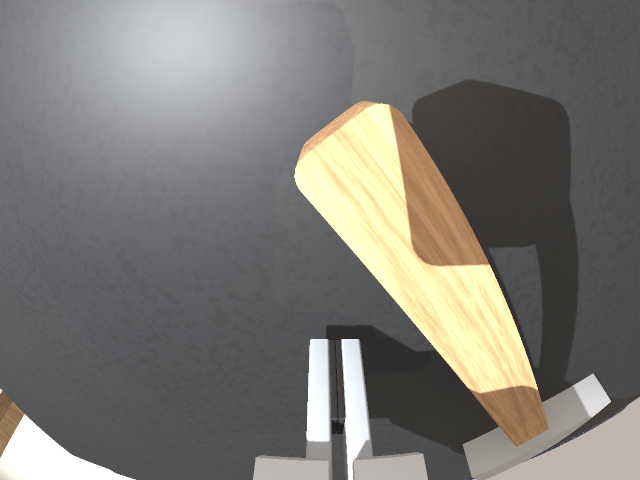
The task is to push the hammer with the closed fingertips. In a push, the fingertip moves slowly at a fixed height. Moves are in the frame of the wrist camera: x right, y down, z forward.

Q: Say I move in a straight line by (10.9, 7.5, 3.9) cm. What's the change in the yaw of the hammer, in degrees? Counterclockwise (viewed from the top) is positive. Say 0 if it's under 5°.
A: -15

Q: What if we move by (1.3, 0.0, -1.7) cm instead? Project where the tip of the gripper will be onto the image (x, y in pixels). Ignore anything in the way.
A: (385, 370)

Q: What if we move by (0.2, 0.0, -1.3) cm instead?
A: (344, 365)
